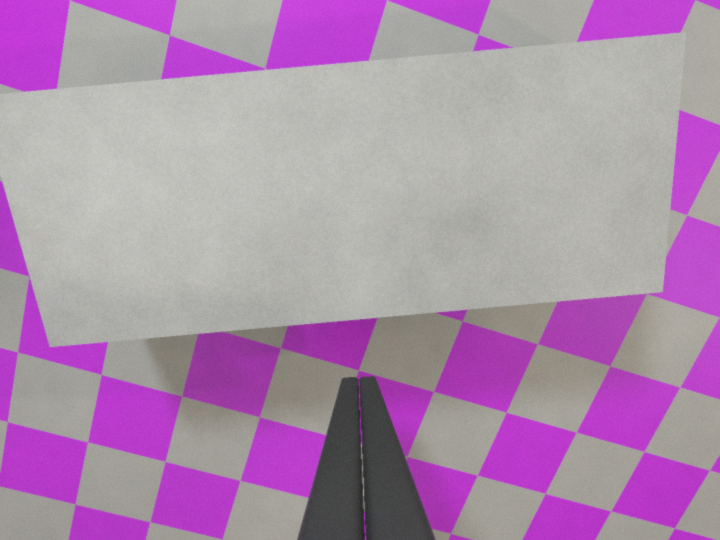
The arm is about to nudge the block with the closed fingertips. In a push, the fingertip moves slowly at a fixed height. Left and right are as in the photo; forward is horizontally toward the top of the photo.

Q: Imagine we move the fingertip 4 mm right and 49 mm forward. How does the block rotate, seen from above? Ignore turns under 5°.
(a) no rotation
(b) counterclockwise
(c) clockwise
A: b
